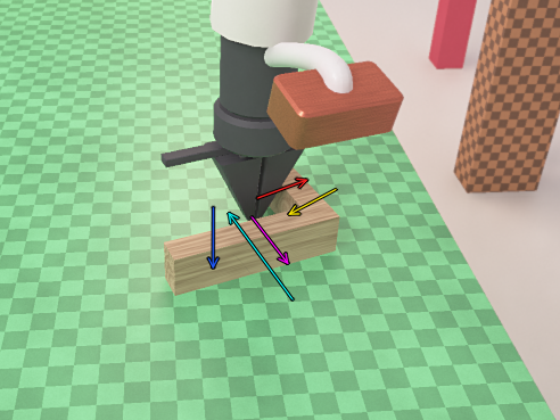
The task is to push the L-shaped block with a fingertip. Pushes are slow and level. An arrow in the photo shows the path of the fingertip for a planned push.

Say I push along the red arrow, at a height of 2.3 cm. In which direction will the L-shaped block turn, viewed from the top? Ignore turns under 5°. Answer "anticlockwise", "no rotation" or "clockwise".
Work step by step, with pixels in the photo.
The push goes from (257, 198) to (306, 180).
In the photo, it goes mostly right.
The center of mass is at (266, 219). Projected to the push's height, it's at (267, 209).
The push's line passes above the center of mass.
Pushing right, above the center of mass, turns it clockwise.
Answer: clockwise
